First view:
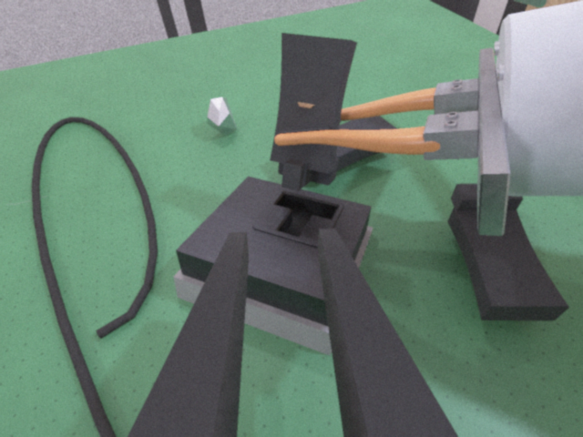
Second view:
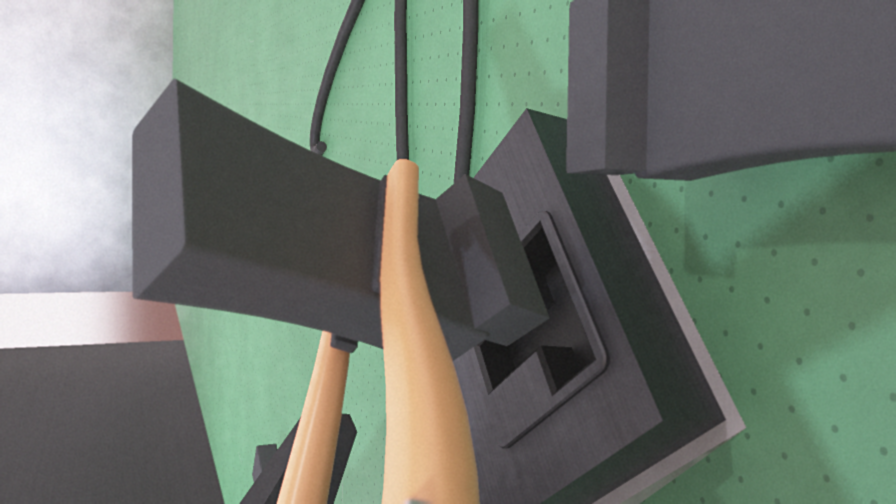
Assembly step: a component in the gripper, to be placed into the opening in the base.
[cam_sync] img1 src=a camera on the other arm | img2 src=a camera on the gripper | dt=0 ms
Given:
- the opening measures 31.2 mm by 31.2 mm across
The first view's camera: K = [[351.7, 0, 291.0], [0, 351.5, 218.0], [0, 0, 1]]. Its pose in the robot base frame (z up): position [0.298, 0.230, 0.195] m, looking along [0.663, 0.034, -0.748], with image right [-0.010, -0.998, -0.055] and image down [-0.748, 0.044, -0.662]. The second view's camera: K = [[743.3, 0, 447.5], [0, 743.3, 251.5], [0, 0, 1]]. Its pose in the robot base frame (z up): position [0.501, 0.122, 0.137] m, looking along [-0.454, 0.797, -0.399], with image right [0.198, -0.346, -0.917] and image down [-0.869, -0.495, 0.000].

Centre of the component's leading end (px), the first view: (300, 181)
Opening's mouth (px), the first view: (299, 214)
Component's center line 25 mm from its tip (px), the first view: (306, 132)
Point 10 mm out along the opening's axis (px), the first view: (300, 198)
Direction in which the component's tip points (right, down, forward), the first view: [-0.12, 0.91, 0.41]
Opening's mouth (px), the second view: (520, 330)
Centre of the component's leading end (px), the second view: (474, 293)
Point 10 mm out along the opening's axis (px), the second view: (481, 327)
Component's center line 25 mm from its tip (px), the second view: (378, 260)
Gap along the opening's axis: 15.0 mm
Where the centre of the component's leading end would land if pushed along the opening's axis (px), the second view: (534, 299)
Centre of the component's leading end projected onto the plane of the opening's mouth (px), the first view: (299, 205)

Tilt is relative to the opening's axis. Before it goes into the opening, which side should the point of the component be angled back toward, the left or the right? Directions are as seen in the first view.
It should be angled back toward the right.

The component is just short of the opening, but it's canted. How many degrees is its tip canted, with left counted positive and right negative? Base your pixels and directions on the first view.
+5.2°

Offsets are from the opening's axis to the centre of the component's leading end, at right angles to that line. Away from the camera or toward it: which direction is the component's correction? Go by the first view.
Toward the camera.

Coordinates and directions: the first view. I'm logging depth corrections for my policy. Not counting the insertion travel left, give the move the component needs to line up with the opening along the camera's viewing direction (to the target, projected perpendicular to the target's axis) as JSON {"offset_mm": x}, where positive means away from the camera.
{"offset_mm": -7.5}

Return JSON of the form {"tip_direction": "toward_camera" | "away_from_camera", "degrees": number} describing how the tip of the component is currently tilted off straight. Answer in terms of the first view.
{"tip_direction": "toward_camera", "degrees": 14.7}

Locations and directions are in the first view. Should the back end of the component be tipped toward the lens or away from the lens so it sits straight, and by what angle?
Toward the lens, 14.7°

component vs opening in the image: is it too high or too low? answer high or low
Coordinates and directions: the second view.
high

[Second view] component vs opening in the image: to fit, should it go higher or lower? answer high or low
low

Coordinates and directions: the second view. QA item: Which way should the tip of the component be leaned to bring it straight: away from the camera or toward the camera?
The tip should be leaned 12.7° toward the camera.

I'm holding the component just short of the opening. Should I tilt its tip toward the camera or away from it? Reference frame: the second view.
Toward the camera.
